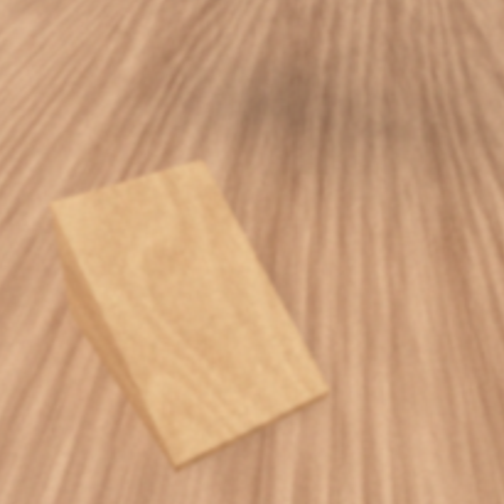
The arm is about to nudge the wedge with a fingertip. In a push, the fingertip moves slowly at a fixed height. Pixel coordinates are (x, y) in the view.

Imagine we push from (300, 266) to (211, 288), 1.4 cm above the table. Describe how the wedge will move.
It slides along with almost no turn.
